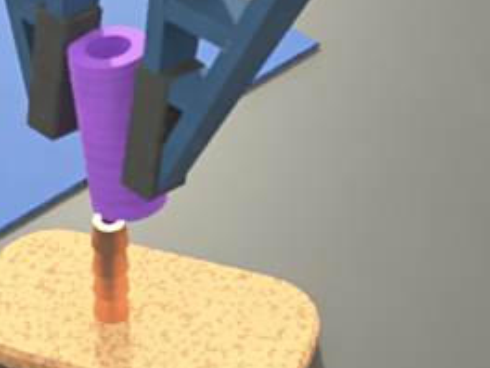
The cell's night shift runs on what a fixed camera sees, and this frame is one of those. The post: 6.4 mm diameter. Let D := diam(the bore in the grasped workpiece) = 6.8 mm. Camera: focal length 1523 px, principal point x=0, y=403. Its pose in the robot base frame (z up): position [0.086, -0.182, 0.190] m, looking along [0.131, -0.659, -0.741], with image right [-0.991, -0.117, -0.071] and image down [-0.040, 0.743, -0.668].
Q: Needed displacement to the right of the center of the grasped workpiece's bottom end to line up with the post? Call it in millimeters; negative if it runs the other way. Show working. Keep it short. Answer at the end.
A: Bottom at x=129, y=200, post at x=109, y=219
Gap along the axis ≈ 8.8 mm
Pushed straight on, it lands at x=130, y=243
Its miss has a component of 20.3 px to the right
Scale that way ≈ 6.23 px/mm
Offset = 20.3 / 6.23 = 3.3 mm
Answer: -3.3
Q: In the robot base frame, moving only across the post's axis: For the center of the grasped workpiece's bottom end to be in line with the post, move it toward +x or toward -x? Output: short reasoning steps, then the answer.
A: Move to the right ≈ -3.3 mm, along [-1.00, -0.08, 0.00]
Move away from the viewer ≈ 5.7 mm, along [0.08, -1.00, 0.00]
x: -3.3 × -1.0 + 5.7 × 0.08 = 3.8 mm
Answer: +x
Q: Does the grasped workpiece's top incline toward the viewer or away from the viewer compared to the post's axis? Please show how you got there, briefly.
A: If it were straight, the grasped workpiece would be seen about 49° from end-on
It's seen about 56° from end-on
Its top leans 56 - 49 = 7° away from the viewer, so its bottom points toward the viewer
Answer: Away
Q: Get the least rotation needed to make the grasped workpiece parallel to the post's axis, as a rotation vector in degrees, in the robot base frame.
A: [-6, -6, 0]
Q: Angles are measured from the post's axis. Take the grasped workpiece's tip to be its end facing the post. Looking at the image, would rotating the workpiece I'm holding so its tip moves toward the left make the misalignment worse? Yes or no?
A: No
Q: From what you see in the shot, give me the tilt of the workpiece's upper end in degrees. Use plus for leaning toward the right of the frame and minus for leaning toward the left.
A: -6°
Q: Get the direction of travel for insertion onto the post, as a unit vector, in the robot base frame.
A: [0.00, 0.00, -1.00]
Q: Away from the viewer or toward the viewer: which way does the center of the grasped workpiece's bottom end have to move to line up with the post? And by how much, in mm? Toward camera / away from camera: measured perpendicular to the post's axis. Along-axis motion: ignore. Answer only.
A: 5.7 mm away
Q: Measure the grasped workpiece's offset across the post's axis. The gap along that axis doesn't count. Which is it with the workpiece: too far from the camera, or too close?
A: Too close to the camera, 5.7 mm.
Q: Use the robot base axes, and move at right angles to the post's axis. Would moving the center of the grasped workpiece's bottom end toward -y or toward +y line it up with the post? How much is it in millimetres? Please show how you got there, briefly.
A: Move to the right ≈ -3.3 mm, along [-1.00, -0.08, 0.00]
Move away from the viewer ≈ 5.7 mm, along [0.08, -1.00, 0.00]
y: -3.3 × -0.08 + 5.7 × -1.0 = -5.4 mm
Answer: 5.4 mm -y
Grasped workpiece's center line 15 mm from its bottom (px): x=118, y=117
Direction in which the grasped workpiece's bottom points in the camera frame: [0.17, 0.74, 0.65]
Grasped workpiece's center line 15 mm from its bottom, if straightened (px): x=128, y=123
